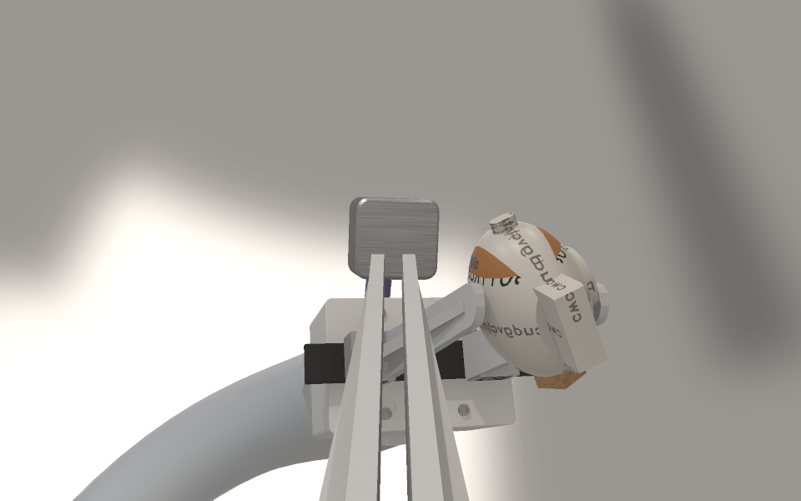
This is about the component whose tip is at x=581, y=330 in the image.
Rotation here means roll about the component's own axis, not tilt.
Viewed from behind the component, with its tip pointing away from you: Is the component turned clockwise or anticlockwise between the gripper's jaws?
clockwise

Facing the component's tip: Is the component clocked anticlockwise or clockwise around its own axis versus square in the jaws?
anticlockwise

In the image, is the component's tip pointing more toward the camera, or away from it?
toward
